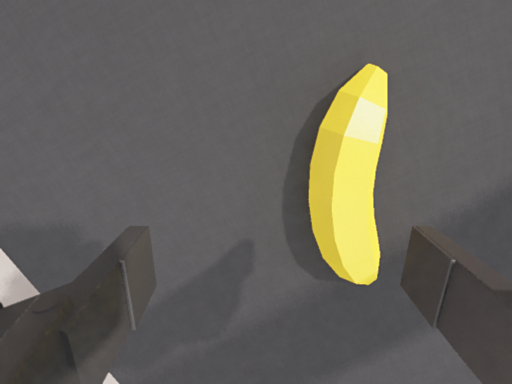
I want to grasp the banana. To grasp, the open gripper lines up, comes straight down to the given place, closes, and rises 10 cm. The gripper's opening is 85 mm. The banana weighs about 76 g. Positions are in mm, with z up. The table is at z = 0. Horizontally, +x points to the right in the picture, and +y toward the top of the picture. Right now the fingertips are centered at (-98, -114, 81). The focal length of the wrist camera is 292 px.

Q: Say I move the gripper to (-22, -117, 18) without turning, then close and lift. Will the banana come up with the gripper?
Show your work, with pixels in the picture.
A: Open fingertips: (330, 196) and (484, 197)
Their height above the table: 18 mm
Way in: a finger hits the banana at (334, 207).
Answer: No
